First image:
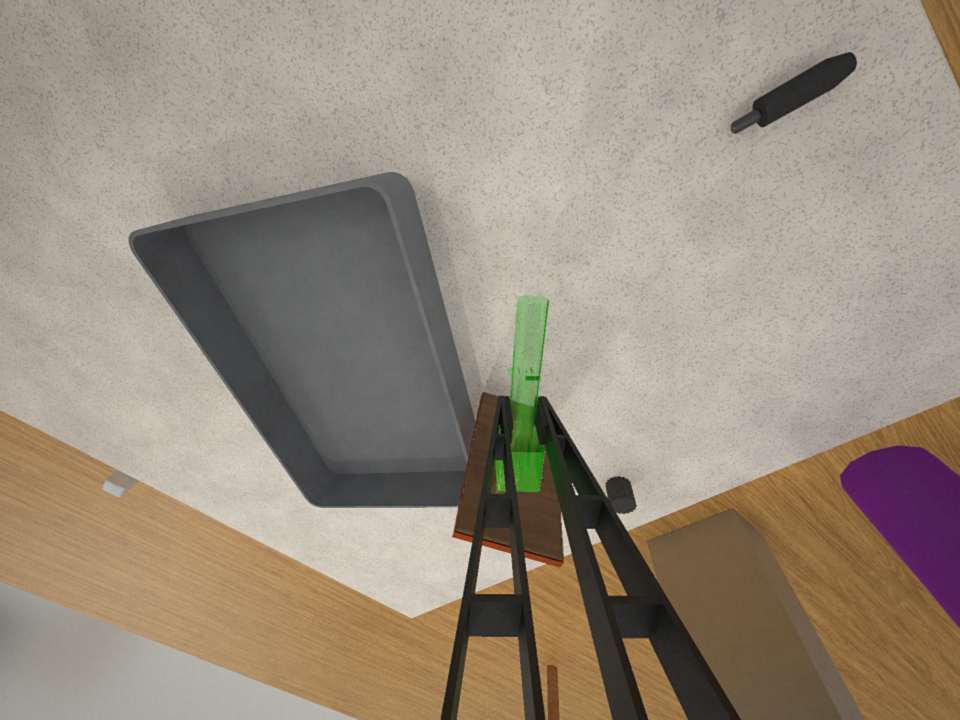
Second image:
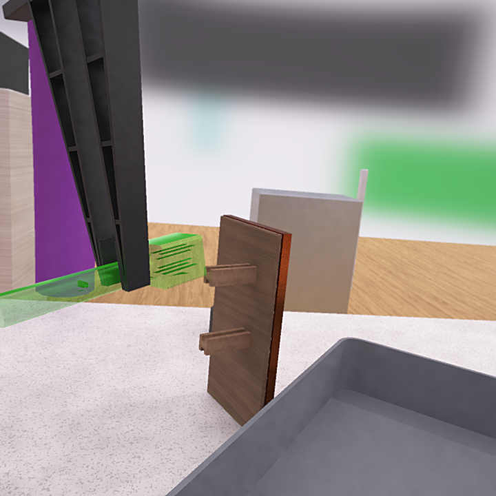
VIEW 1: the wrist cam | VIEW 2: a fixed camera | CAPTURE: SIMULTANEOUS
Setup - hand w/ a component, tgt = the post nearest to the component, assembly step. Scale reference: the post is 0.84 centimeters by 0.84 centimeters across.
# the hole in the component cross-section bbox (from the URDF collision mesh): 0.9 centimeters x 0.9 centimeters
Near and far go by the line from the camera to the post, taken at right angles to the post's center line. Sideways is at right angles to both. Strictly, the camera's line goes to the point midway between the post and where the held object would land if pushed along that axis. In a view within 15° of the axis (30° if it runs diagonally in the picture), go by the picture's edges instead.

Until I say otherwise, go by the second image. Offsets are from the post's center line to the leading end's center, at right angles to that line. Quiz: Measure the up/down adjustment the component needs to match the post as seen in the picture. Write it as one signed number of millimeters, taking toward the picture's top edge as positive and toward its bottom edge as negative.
-11.5 mm
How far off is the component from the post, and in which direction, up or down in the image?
11.5 mm up
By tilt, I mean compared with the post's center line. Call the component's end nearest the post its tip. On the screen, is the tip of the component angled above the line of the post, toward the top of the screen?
Yes
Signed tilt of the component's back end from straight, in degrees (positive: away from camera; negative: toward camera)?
-12.2°
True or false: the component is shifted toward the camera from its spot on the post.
True
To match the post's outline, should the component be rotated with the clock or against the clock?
with
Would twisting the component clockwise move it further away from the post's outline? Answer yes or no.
No
